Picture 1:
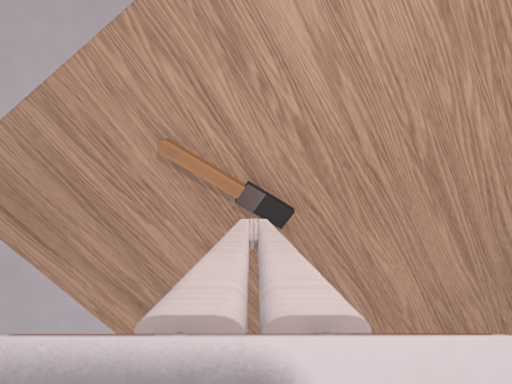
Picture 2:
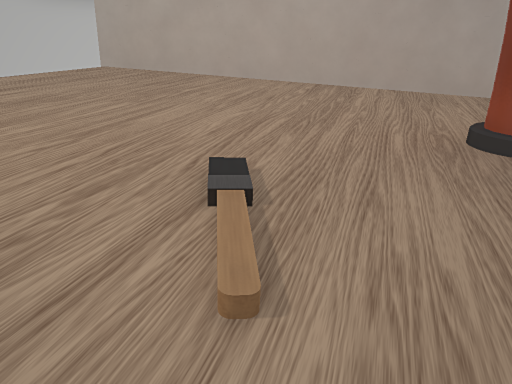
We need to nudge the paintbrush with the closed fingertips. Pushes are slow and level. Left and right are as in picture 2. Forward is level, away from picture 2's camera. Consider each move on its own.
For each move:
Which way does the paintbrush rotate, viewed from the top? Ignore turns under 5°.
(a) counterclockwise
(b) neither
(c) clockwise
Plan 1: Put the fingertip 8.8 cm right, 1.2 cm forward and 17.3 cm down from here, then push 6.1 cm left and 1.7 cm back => c
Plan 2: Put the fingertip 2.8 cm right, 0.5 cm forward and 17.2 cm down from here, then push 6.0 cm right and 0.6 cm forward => a
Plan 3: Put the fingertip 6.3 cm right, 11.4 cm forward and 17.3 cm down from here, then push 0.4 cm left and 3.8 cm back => b
